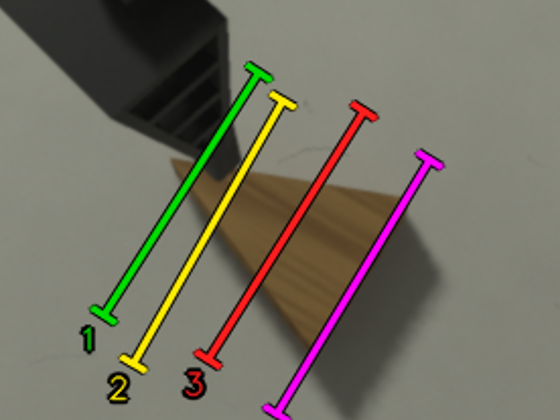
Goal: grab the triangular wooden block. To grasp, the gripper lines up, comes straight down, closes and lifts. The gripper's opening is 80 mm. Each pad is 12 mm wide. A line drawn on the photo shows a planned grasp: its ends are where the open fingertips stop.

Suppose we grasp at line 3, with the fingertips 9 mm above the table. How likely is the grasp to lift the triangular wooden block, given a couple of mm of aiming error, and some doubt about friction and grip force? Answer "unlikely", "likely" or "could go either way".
likely
